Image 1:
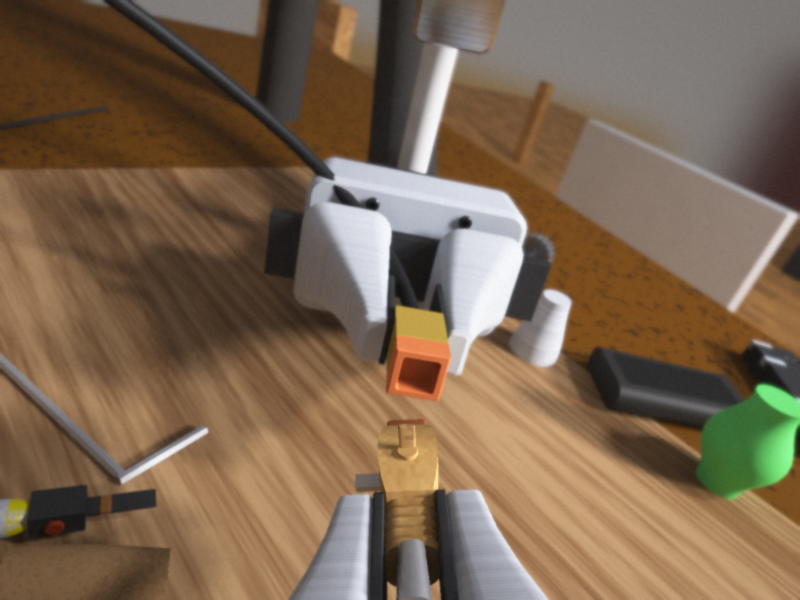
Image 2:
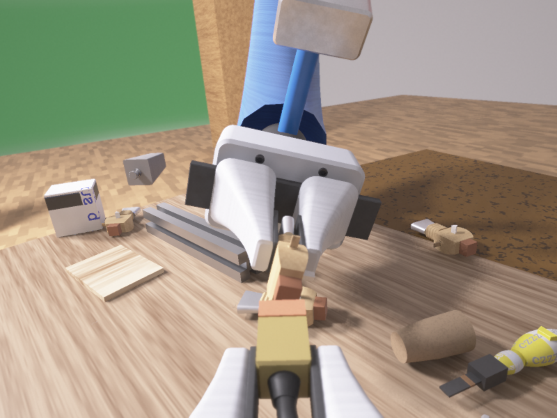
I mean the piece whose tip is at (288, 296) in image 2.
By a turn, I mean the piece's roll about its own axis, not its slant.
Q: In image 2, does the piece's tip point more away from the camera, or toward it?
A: Toward
